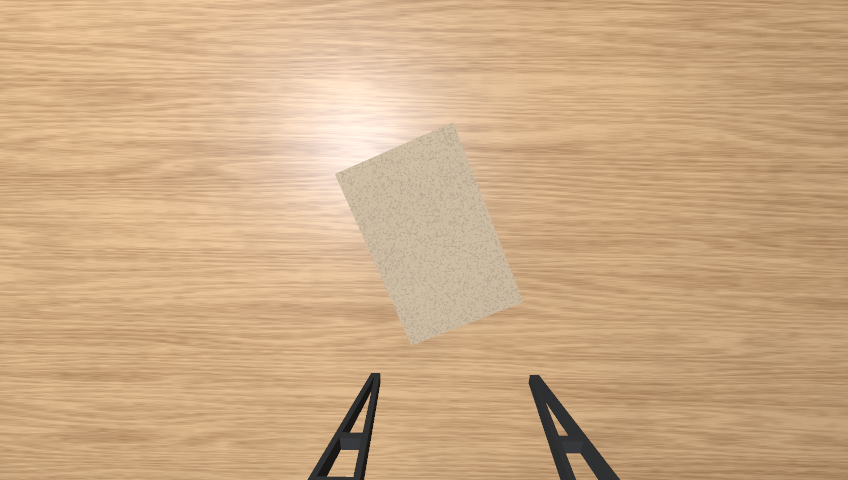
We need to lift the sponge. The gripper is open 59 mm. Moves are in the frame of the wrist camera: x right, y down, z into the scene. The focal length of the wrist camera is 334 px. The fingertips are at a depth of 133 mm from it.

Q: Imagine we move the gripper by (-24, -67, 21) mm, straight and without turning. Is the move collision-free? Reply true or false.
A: true

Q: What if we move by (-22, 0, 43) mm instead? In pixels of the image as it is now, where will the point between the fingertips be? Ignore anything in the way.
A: (405, 344)

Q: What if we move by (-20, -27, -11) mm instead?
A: (403, 316)
